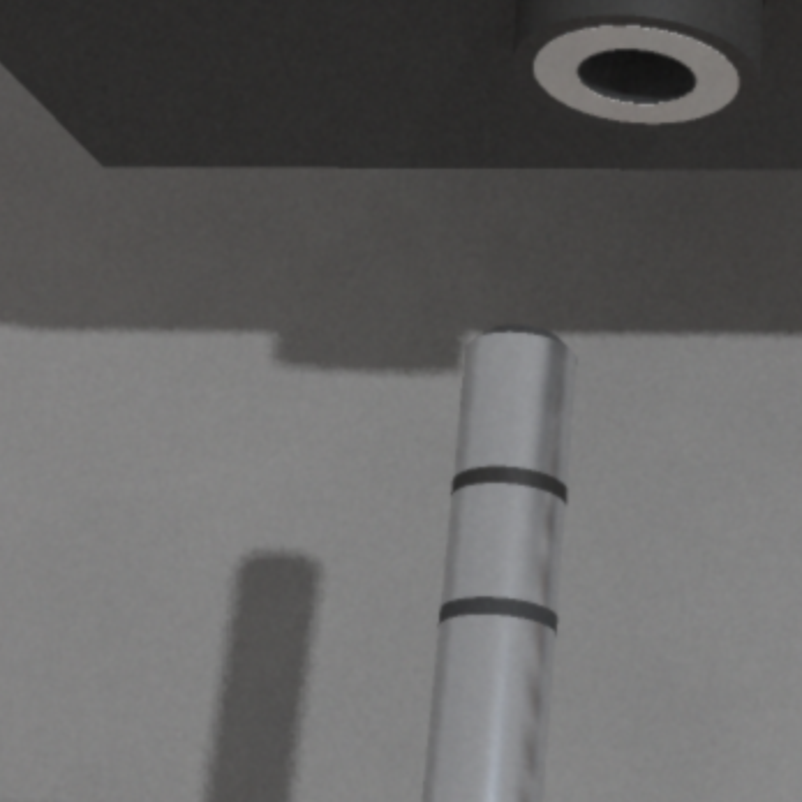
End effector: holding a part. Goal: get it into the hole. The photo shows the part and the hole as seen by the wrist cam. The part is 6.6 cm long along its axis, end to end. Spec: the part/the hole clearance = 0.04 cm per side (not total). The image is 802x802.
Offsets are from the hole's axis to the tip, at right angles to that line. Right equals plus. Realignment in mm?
5.7 mm

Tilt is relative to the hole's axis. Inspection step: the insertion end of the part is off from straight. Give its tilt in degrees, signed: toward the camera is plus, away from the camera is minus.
-5°
